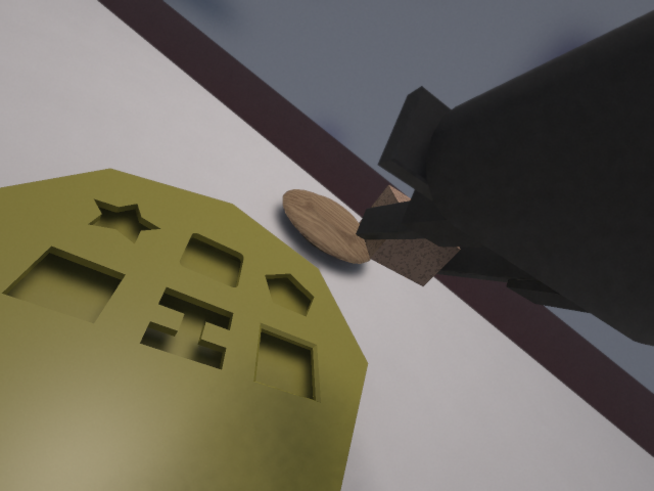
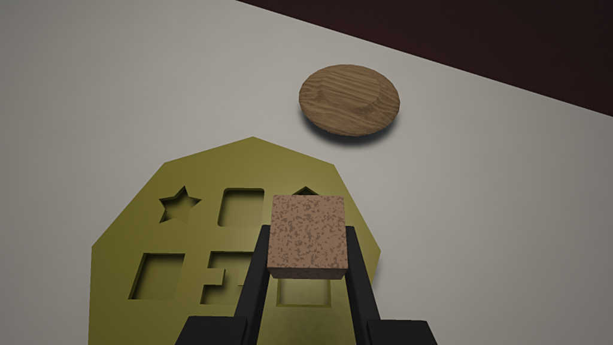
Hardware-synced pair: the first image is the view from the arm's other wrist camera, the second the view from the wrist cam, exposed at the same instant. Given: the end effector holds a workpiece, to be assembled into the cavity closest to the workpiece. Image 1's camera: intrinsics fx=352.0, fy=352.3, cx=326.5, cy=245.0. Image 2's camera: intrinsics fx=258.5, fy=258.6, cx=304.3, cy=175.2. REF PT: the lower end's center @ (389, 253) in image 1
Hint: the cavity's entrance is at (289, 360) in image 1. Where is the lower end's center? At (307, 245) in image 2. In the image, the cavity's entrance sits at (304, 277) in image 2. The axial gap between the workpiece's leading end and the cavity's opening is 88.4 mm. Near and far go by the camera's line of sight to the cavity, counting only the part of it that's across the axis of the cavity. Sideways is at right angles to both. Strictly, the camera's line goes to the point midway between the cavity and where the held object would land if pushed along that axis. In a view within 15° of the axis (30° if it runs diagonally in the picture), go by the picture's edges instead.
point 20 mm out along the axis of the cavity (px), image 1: (307, 339)
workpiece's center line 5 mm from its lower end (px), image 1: (396, 245)
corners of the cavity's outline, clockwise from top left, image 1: (262, 326), (314, 346), (317, 398), (257, 379)
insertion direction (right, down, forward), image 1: [-0.55, 0.72, 0.42]
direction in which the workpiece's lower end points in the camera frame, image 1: [-0.55, 0.72, 0.42]
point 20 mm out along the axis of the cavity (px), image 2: (303, 272)
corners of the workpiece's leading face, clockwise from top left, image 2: (278, 215), (337, 216), (341, 279), (273, 278)
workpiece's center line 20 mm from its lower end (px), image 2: (307, 231)
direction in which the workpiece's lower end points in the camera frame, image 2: [0.01, 0.52, 0.85]
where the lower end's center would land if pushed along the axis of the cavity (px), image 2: (307, 278)
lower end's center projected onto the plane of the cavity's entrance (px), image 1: (292, 363)
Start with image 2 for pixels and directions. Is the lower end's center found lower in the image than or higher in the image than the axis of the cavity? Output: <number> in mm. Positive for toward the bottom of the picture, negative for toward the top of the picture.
0.7
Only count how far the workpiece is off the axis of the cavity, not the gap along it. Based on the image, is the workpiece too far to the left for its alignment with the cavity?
No
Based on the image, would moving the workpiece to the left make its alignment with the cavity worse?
No
